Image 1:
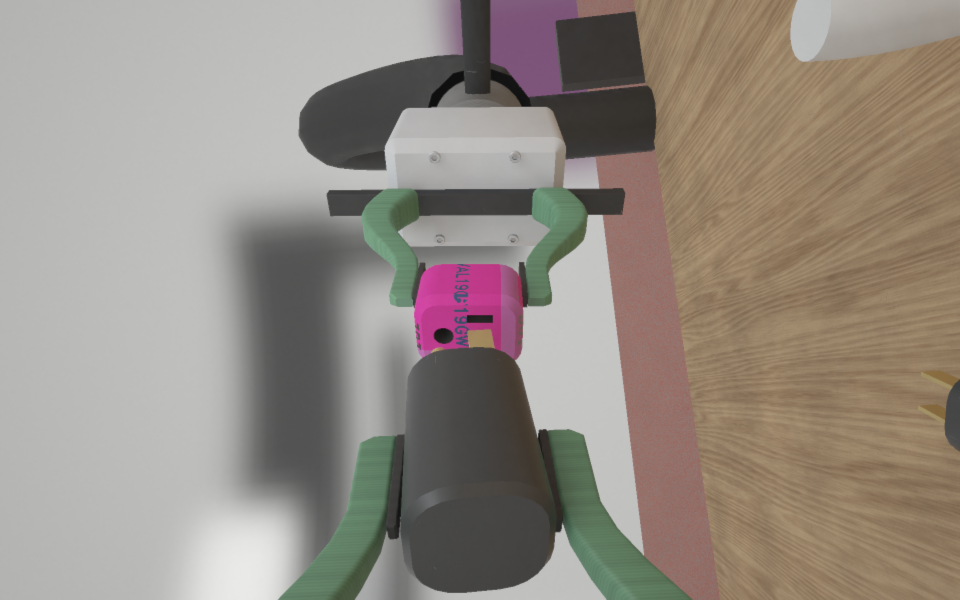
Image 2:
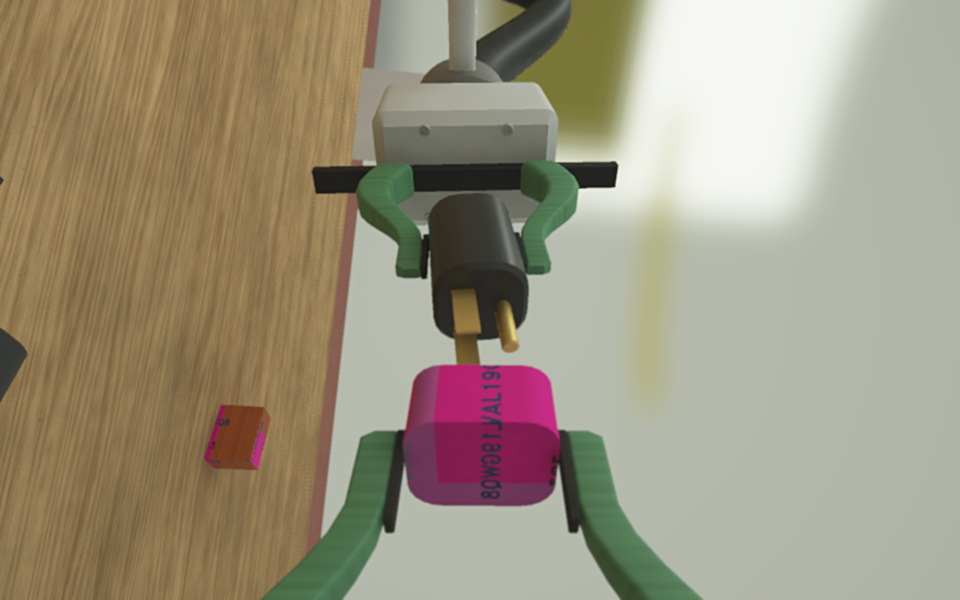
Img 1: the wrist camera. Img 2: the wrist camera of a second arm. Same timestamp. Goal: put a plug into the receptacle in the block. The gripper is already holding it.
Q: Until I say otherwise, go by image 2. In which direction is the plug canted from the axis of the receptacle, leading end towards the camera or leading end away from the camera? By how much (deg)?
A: 5° away
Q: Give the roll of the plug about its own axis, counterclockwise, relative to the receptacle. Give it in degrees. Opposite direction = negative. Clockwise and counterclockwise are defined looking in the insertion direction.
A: 0
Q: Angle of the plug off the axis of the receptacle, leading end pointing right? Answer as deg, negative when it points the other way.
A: 6
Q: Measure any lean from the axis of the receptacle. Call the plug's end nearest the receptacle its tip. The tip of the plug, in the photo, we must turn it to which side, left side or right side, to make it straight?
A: left
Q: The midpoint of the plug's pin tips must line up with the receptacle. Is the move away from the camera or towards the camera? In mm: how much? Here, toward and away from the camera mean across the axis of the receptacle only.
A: 4.9 mm away
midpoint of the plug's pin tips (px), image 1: (460, 352)
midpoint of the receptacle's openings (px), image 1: (463, 336)
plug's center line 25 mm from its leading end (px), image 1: (467, 414)
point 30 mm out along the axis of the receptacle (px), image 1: (457, 409)
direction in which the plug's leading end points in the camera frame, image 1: [-0.09, -0.48, 0.87]
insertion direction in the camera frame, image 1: [0.02, -0.55, 0.83]
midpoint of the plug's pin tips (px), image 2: (488, 349)
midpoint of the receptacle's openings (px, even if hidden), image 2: (489, 400)
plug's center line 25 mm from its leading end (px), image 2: (478, 290)
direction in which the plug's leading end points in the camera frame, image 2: [0.10, 0.62, -0.78]
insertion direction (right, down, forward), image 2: [-0.01, 0.56, -0.83]
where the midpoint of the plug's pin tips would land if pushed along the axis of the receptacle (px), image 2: (488, 385)
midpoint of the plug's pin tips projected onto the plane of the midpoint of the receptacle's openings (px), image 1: (463, 323)
